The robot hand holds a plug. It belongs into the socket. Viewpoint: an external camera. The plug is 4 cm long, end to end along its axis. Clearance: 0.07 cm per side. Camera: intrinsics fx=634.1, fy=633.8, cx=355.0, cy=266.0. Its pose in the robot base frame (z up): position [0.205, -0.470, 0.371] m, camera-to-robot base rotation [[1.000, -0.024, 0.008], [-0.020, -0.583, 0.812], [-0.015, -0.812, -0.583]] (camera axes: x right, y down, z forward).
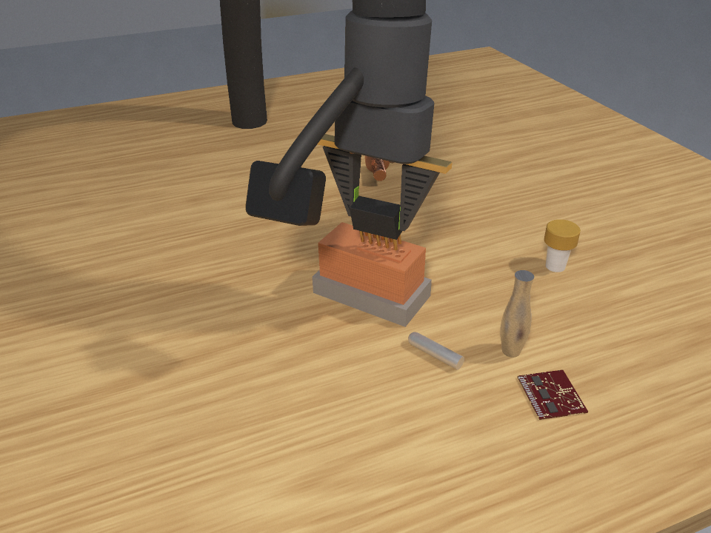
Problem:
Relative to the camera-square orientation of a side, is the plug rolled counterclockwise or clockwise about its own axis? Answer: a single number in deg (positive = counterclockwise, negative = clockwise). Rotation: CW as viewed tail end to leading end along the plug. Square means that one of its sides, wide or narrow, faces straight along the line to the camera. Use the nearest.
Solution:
-32
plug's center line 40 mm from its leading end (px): [375, 206]
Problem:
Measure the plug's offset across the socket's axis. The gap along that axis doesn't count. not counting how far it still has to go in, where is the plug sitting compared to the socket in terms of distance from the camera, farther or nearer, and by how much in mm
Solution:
nearer, 3.7 mm
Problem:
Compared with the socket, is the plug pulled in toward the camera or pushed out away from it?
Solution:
Pulled in
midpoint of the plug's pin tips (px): [381, 242]
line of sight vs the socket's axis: 56 degrees
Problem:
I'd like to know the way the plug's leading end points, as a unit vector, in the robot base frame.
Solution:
[0.13, 0.14, -0.98]
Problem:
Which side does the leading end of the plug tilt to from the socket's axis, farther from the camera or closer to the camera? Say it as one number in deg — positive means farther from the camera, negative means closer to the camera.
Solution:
9
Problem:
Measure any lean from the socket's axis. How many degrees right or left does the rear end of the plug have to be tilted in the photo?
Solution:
7° right.
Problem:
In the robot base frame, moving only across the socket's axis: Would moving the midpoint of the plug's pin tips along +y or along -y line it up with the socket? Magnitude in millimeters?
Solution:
+y, 3.5 mm
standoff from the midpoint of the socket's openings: 8.9 mm
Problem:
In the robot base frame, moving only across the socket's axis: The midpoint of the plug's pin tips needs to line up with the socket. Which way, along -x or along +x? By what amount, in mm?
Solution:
+x, 2.4 mm
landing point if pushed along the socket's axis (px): [381, 250]
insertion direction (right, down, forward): [0.01, 0.81, 0.58]
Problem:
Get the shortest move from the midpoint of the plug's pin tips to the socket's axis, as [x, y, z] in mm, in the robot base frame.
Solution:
[2.4, 3.5, 0.0]
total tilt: 11 degrees
